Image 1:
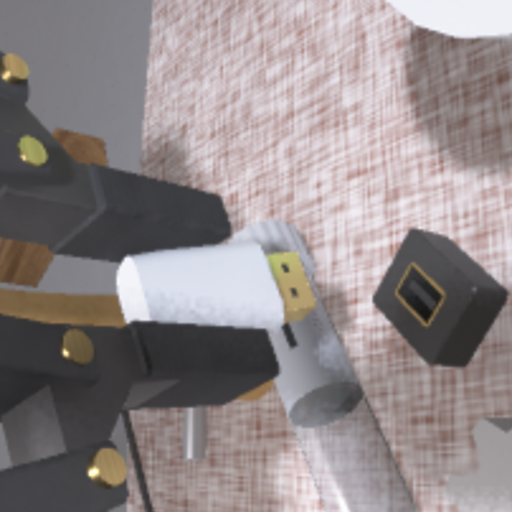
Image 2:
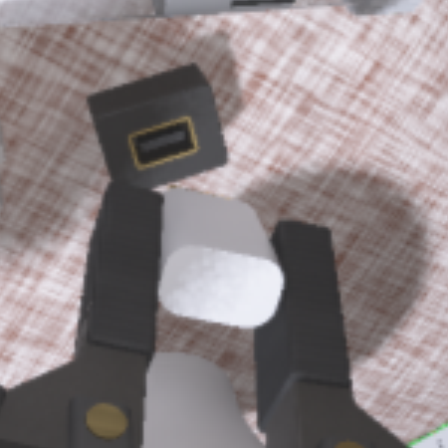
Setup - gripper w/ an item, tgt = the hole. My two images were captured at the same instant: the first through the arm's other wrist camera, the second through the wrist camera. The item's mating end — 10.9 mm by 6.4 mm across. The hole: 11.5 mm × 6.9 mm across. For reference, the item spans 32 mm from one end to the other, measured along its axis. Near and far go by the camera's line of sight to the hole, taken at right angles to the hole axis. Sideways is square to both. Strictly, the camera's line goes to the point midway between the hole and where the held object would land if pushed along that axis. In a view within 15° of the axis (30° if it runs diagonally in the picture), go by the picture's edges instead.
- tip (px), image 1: (299, 286)
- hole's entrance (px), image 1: (419, 294)
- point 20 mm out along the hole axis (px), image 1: (344, 280)
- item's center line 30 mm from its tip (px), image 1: (145, 306)
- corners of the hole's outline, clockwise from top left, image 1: (412, 264), (443, 295), (427, 324), (397, 292)
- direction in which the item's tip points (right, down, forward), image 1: [0.85, -0.10, 0.52]
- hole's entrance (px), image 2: (163, 143)
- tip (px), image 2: (196, 208)
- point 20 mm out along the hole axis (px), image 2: (187, 195)
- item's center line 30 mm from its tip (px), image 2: (219, 281)
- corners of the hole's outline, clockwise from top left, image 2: (130, 136), (187, 119), (195, 149), (139, 166)
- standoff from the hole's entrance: 29 mm
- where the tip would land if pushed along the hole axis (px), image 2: (160, 130)
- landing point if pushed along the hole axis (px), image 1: (412, 305)
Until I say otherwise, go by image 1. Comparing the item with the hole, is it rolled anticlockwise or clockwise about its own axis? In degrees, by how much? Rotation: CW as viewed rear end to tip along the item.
clockwise, 30°
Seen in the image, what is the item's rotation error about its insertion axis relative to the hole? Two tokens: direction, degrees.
clockwise 30
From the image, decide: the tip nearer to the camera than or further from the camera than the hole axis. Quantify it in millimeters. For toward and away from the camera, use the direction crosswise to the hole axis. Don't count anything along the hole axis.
further, 1 mm
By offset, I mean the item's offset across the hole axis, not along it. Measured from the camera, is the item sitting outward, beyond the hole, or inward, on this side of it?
Outward
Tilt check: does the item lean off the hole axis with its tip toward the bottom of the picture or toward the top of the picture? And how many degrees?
up, 14°
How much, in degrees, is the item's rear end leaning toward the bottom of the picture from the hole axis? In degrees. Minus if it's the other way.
14
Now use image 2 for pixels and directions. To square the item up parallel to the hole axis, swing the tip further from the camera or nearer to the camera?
nearer
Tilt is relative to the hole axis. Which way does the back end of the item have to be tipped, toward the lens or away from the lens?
Away from the lens
